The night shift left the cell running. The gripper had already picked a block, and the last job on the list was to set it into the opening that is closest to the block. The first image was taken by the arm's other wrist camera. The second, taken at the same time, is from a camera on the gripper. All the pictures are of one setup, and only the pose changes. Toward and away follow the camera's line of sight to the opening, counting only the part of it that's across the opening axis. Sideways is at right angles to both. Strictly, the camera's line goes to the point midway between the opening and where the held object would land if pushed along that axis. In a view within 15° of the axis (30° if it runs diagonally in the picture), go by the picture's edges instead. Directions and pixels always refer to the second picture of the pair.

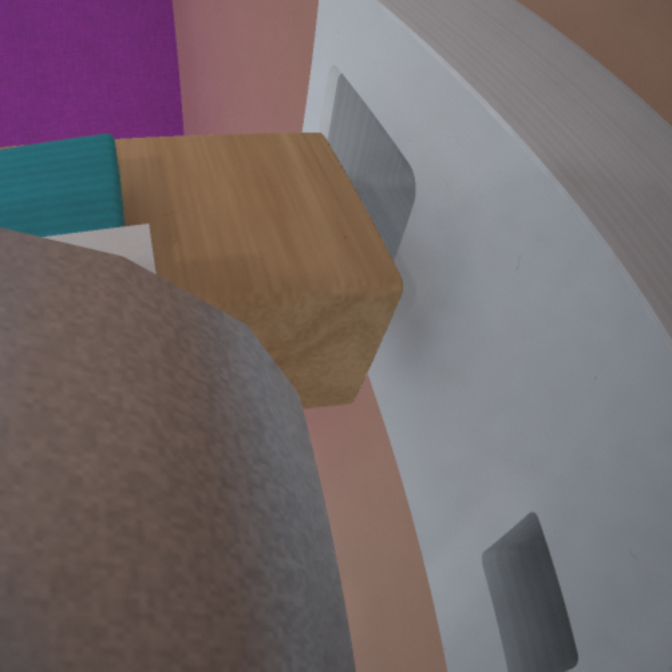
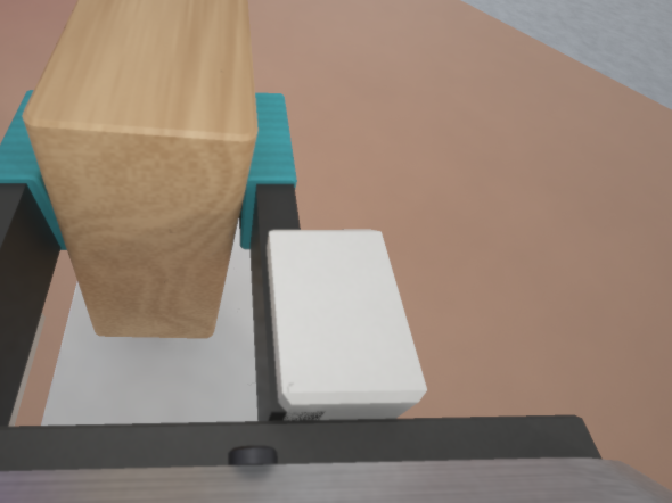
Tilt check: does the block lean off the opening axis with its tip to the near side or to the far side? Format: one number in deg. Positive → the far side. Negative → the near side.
0
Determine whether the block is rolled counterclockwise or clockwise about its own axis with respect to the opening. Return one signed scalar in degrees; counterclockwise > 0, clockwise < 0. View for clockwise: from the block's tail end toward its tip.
0
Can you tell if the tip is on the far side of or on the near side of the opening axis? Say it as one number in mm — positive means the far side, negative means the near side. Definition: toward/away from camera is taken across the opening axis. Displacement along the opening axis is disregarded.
-23.7
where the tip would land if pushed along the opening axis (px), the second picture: [162, 281]

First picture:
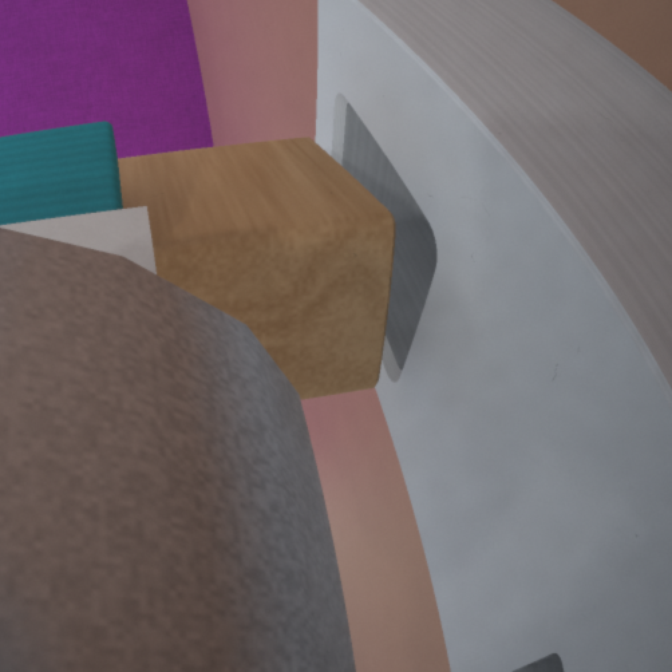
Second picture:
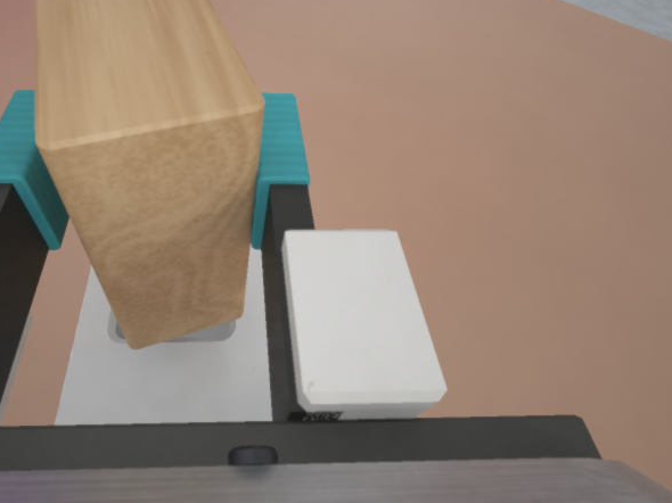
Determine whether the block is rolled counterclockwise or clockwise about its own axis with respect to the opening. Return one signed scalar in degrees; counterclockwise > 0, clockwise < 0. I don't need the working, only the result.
17
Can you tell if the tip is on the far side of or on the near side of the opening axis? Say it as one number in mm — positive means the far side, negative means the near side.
-3.5
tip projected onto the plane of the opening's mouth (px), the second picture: [174, 275]

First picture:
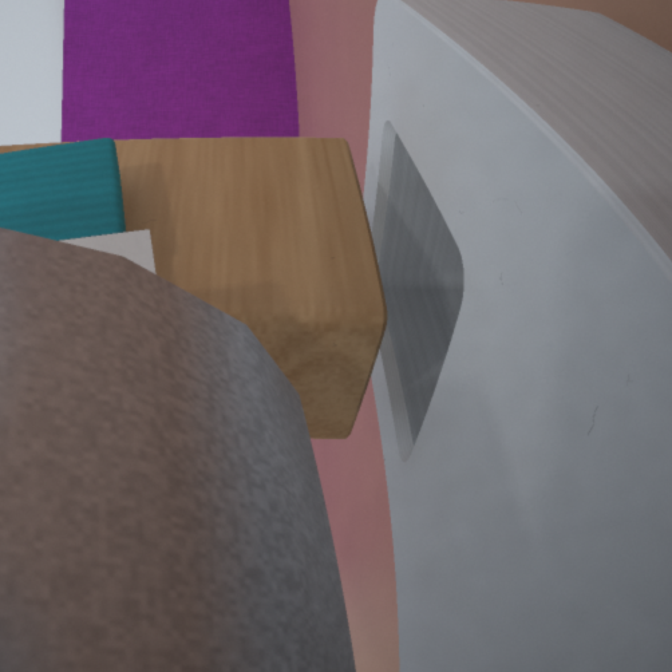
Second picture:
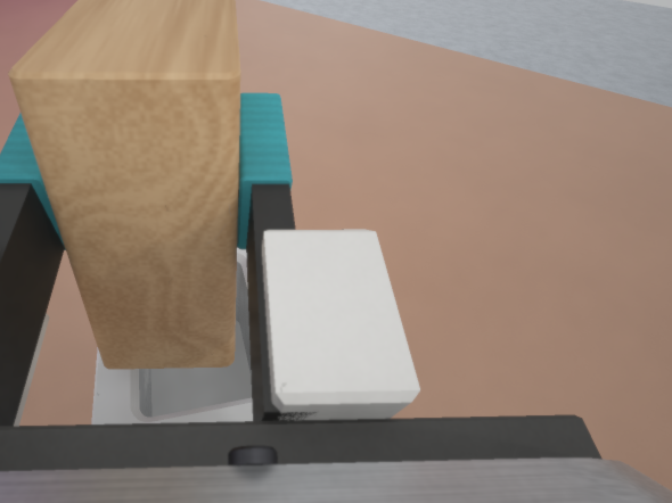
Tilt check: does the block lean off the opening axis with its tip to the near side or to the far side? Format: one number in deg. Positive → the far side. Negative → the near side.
0
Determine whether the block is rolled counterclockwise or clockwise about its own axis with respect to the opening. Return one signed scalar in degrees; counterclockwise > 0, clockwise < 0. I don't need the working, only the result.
-9
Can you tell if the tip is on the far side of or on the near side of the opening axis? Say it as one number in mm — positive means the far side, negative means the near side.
5.6
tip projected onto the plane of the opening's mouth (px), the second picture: [178, 308]

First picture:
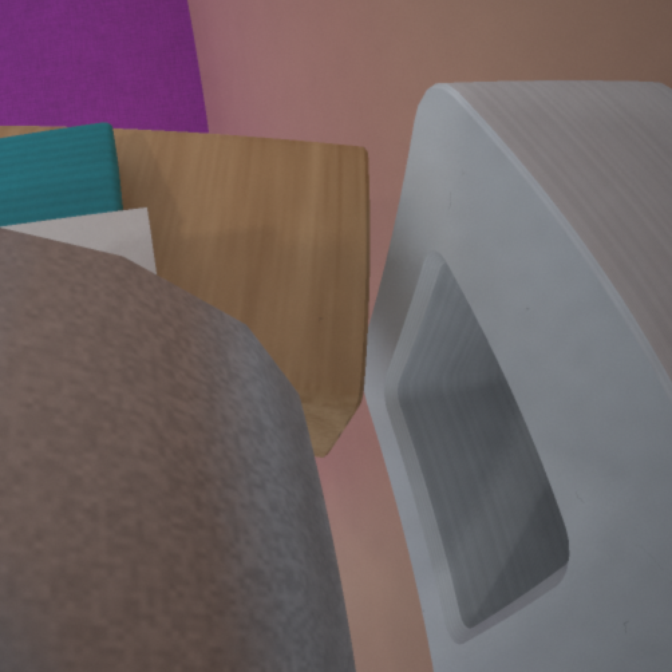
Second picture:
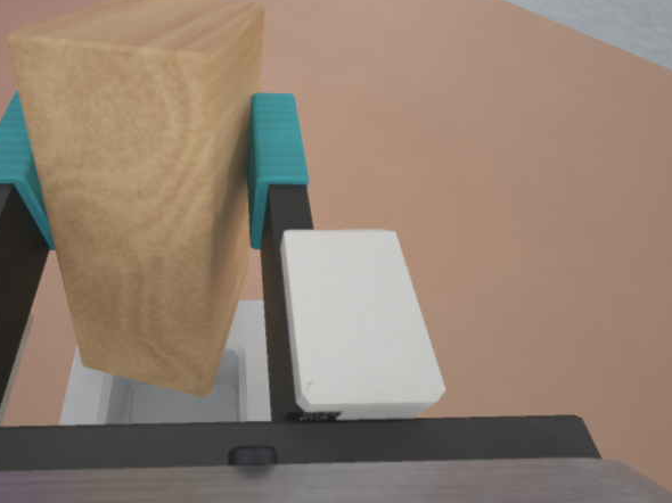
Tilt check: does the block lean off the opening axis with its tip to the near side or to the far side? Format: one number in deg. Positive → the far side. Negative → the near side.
-17
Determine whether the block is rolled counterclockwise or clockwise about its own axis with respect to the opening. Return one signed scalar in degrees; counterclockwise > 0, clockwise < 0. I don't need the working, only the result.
-15
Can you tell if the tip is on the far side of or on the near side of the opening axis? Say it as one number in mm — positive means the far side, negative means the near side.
29.0
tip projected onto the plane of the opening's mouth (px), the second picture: [177, 320]

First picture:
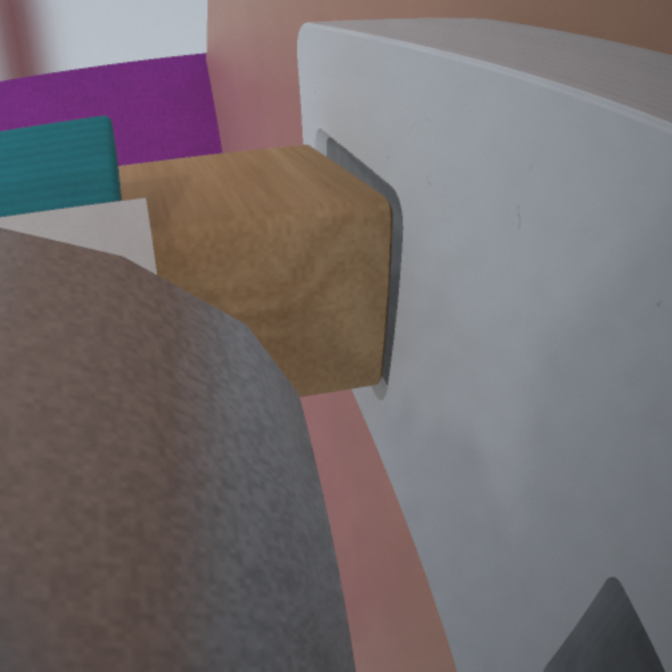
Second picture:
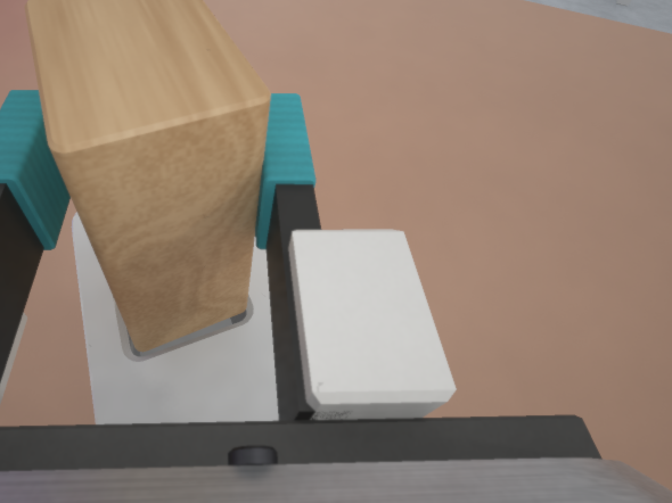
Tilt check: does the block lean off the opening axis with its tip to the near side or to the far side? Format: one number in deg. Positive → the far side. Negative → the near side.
3
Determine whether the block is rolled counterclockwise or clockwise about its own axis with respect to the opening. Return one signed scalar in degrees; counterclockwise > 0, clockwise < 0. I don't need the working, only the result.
2
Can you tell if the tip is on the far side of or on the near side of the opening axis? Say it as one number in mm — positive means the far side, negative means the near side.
0.0
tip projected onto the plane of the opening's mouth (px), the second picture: [172, 267]

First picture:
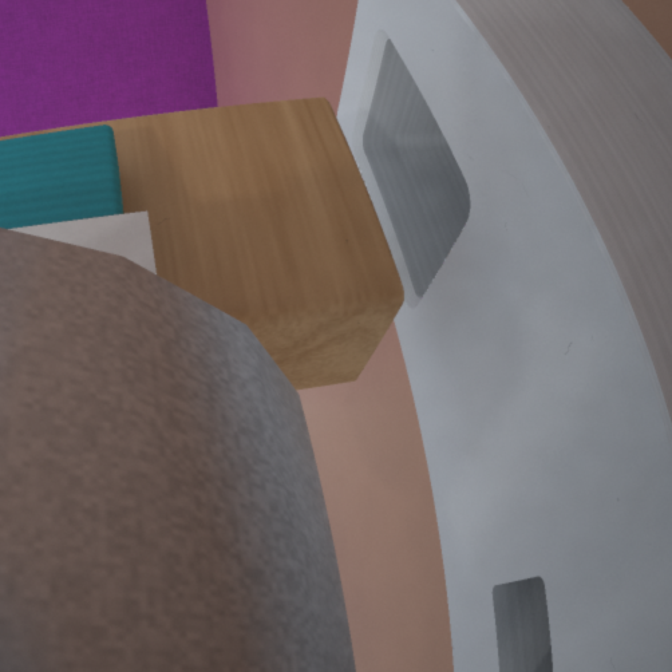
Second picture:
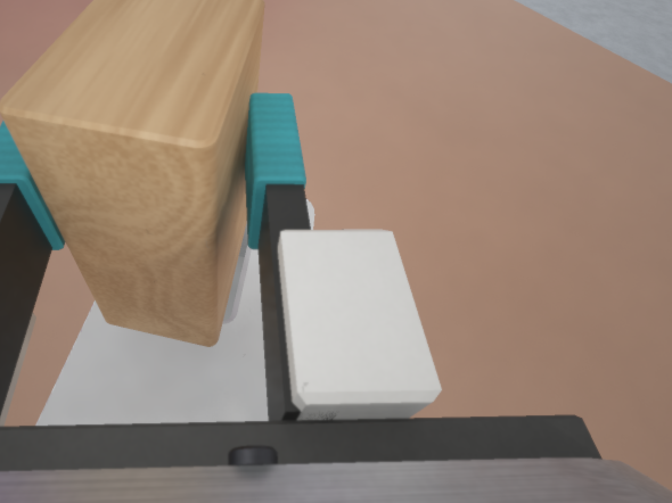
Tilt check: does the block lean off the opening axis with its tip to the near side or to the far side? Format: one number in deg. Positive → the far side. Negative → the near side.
1
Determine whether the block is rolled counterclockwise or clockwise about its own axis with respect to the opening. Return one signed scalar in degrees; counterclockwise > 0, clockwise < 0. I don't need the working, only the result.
0
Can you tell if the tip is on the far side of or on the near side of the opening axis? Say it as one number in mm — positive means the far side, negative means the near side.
-15.5
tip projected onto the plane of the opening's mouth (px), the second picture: [184, 290]
